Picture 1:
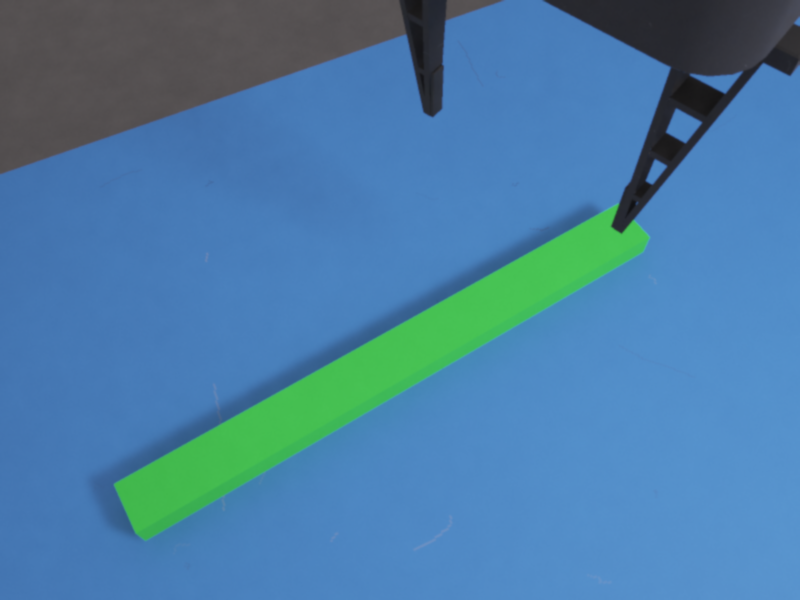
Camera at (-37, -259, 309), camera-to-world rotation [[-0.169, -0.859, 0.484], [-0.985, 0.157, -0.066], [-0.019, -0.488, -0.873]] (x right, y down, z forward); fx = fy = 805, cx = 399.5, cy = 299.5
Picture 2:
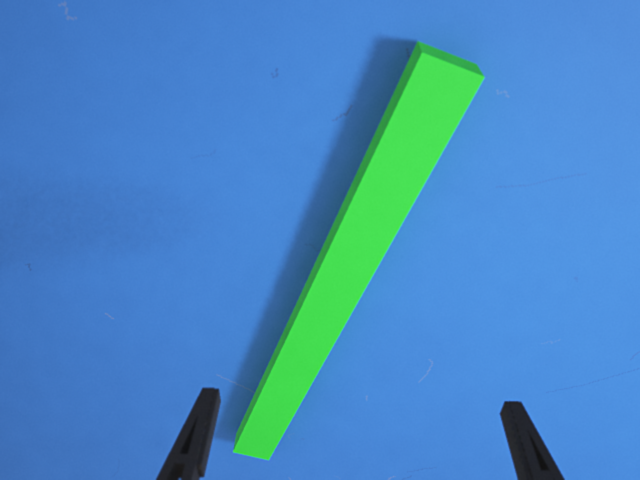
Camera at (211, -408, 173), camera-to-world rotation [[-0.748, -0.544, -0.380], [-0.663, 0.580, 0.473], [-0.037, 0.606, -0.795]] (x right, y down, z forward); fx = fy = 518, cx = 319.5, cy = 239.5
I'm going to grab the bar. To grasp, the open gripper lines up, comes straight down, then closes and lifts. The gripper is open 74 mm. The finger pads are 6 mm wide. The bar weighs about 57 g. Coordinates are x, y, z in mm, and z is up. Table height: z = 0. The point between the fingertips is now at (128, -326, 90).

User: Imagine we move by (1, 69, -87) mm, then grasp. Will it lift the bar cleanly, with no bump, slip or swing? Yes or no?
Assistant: No

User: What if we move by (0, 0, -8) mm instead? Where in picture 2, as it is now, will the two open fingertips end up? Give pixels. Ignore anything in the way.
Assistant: (225, 370) and (494, 382)

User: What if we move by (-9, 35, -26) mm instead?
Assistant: (198, 385) and (414, 395)

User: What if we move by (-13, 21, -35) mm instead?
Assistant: (235, 351) and (448, 360)

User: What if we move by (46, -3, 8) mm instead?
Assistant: (47, 328) and (392, 342)

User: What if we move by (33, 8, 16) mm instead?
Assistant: (63, 407) and (396, 422)

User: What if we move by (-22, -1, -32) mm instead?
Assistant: (293, 339) and (519, 348)
